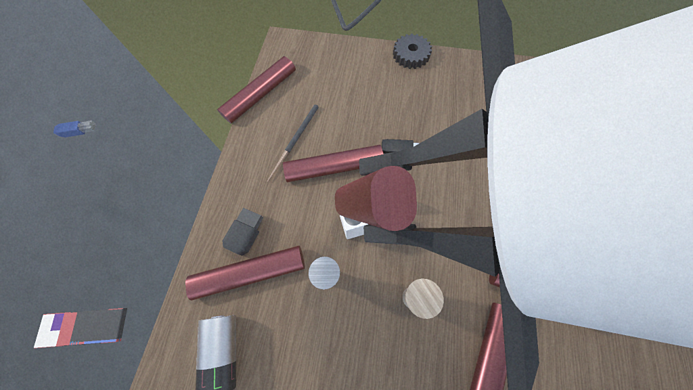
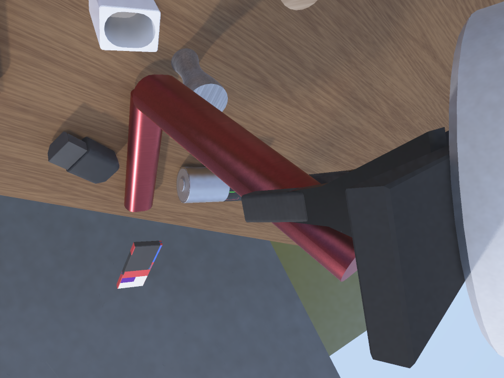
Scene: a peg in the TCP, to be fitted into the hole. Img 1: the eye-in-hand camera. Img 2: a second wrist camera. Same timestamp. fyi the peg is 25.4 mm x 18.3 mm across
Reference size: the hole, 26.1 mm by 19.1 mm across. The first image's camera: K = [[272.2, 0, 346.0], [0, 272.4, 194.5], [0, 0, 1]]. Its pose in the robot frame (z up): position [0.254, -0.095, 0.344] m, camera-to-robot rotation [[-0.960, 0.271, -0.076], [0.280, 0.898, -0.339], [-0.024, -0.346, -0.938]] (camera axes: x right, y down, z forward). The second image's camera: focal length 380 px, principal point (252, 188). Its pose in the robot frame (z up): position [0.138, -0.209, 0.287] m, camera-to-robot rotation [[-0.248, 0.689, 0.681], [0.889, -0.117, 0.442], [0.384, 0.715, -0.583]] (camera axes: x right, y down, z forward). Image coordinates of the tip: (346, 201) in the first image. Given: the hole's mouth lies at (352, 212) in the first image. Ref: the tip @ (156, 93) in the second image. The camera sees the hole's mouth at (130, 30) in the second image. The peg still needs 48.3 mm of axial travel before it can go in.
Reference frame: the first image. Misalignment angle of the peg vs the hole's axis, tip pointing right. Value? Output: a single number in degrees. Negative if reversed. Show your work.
Tip at (346, 201)
50 mm back along its center line: (358, 200)
If it were straight, that would be at (344, 176)
The difference has a component of 13.5 px right
At about 1.57 px/mm, that's 13.5 / 1.57 = 8.6 mm
Its back end leans asin(8.6 / 50) = 10° that way, so its tip points left
Final answer: -10
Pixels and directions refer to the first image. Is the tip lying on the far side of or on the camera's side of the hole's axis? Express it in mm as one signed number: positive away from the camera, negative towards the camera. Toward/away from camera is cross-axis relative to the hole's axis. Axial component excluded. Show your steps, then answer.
The first image: tip at (346, 201), hole at (352, 212)
The second image: tip at (156, 93), hole at (130, 30)
Let g be the gap along the axis, d the offset away from the first image's camera, and s the offset to the right in the first image
s ≈ -5.5 mm
In the first image it looks 9.4 mm out along the axis: 0.28 g + 0.96 d + 0.03 s = 9.4
In the second image it looks 28.2 mm out along the axis: 0.46 g - 0.55 d - 0.7 s = 28.2
Solving: g = 48.1 mm, d = -4.1 mm
Final answer: -4.1
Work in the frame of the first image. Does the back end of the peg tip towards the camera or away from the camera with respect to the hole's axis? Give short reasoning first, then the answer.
Tip at (346, 201)
50 mm back along its center line: (358, 200)
If it were straight, that would be at (344, 176)
The difference has a component of 23.1 px towards the camera
At about 1.46 px/mm, that's 23.1 / 1.46 = 15.8 mm
Its back end leans asin(15.8 / 50) = 18° that way, so its tip points away from the camera
Final answer: Towards
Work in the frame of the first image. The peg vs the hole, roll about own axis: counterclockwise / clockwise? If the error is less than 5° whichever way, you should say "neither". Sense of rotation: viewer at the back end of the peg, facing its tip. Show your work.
Across its tip, its midline runs from (345, 186) to (347, 216)
Matched to the hole, that would run from (342, 186) to (350, 216)
So it's rolled about 11° clockwise
Final answer: Clockwise
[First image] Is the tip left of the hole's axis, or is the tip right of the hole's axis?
Left
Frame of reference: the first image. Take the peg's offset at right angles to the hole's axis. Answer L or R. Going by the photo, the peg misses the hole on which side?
L
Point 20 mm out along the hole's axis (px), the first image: (352, 206)
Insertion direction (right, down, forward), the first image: [0.02, 0.35, 0.94]
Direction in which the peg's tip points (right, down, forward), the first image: [-0.16, 0.03, 0.99]
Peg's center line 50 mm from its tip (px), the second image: (228, 149)
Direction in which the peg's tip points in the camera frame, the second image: [-0.69, -0.57, 0.45]
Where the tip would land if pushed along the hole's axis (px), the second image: (135, 42)
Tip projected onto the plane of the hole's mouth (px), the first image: (347, 217)
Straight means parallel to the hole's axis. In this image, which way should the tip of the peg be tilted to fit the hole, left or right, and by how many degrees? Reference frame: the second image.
Right, 21 degrees
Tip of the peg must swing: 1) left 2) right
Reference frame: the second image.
2
